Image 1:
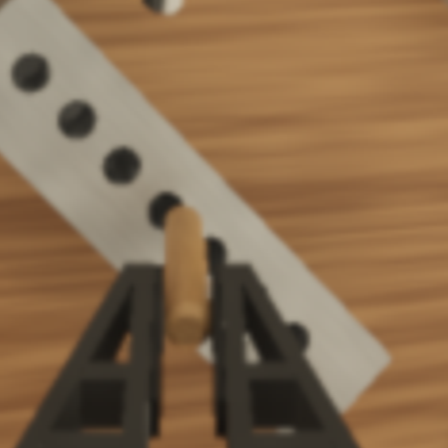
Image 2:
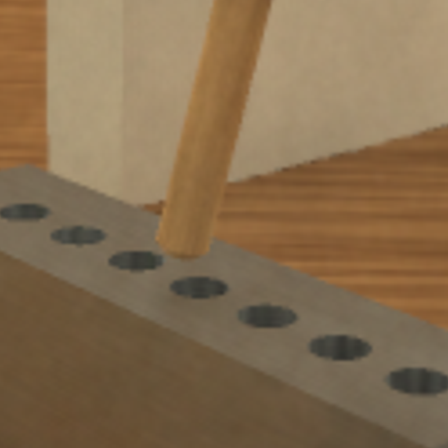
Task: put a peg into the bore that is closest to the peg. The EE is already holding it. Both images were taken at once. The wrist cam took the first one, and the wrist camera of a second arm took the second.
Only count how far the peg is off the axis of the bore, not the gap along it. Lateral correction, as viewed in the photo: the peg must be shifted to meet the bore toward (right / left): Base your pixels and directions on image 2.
Right
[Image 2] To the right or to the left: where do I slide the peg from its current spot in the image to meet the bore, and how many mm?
To the right, 2.4 mm
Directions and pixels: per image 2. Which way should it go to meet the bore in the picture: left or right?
Right
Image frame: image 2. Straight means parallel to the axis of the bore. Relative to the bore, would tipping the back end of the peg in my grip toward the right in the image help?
No
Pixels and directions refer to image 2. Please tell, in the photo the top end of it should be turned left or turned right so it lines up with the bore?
left
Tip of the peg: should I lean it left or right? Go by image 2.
Right.
